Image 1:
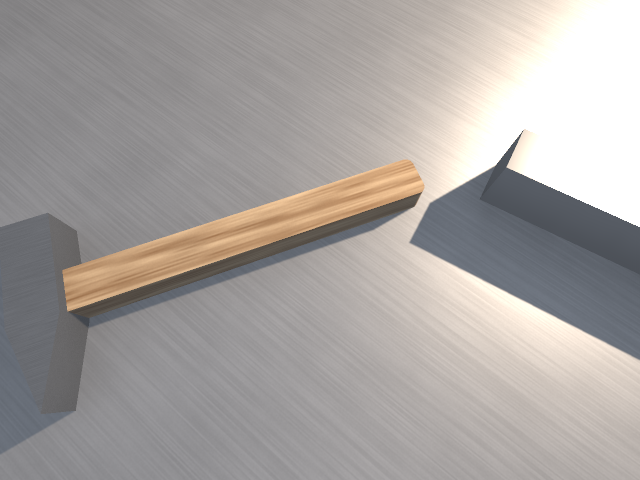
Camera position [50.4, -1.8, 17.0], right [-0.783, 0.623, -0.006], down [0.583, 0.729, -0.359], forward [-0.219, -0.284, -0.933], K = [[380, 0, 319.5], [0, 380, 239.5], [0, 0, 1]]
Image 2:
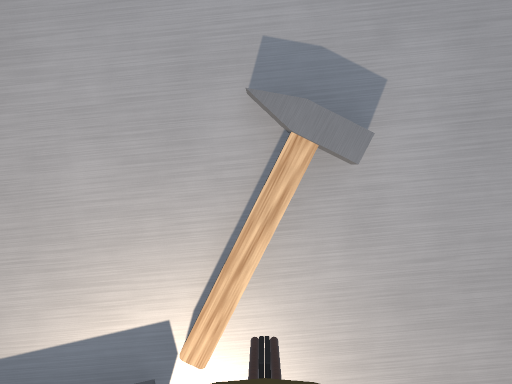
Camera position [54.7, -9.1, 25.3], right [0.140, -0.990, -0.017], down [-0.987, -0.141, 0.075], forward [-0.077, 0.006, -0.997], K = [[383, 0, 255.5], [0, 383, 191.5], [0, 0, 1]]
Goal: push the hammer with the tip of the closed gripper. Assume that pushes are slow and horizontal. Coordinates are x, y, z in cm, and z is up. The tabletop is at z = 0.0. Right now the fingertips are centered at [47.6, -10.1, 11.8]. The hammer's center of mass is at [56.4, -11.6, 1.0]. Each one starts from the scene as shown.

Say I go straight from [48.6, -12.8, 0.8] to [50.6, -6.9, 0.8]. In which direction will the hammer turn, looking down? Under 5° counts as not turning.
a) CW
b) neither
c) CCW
a

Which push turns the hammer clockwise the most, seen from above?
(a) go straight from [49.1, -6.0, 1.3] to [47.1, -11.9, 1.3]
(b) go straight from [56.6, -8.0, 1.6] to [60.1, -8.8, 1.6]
(b)

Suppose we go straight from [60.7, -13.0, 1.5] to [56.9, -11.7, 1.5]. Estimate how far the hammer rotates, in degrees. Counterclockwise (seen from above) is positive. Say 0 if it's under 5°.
0
